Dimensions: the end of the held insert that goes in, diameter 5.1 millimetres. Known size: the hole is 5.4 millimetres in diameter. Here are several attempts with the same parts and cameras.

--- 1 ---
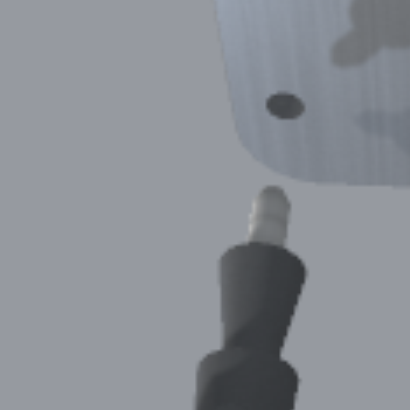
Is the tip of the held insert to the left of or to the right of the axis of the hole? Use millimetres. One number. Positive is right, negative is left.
0.0

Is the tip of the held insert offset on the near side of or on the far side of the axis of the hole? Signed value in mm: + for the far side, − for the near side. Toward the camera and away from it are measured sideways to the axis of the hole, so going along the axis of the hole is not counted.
0.0
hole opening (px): [285, 106]

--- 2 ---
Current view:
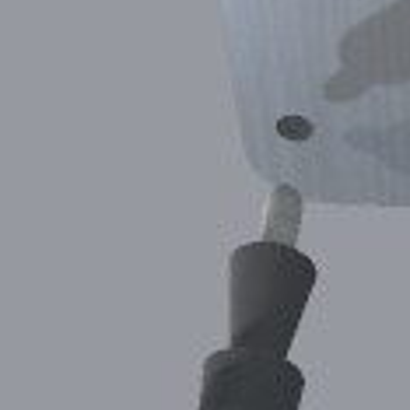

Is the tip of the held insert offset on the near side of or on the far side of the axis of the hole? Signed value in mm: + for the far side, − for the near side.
-0.2
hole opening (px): [295, 128]

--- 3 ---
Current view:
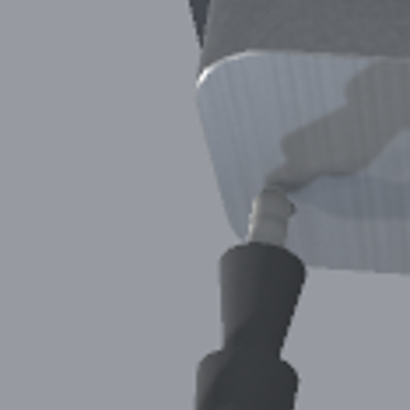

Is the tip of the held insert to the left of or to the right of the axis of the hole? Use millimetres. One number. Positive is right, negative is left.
-0.8

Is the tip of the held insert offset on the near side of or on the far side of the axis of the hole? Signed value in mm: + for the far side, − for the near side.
-4.3
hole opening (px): [277, 207]

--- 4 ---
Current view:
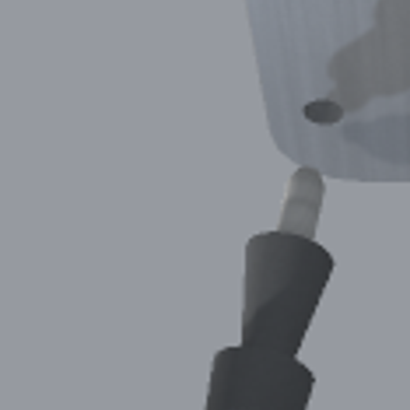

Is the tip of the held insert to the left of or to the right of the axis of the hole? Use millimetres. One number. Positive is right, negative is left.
-1.4

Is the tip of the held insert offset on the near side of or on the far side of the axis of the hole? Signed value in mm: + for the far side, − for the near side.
+3.4
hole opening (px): [323, 112]

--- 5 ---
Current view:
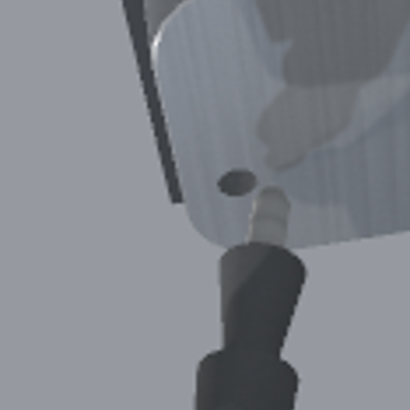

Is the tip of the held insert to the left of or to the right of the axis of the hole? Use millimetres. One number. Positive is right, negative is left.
+4.6

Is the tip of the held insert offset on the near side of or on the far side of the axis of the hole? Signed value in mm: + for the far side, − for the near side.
-0.6
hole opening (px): [237, 183]

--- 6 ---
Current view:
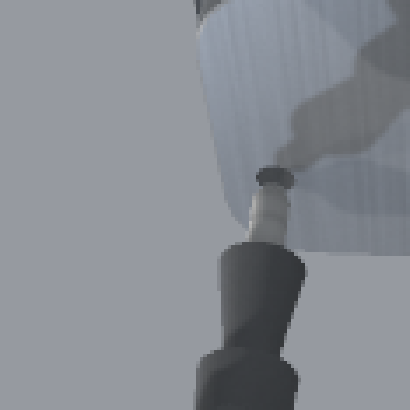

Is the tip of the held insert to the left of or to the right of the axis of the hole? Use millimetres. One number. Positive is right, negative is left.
-0.2

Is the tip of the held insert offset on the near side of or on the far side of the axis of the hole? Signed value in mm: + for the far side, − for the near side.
-1.2
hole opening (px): [275, 179]

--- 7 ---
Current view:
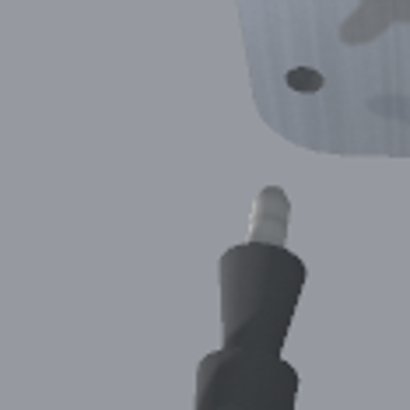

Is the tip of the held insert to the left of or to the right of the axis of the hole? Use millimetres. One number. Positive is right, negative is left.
-2.5

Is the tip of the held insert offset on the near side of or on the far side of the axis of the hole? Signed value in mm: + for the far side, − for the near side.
+2.5
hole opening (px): [304, 80]
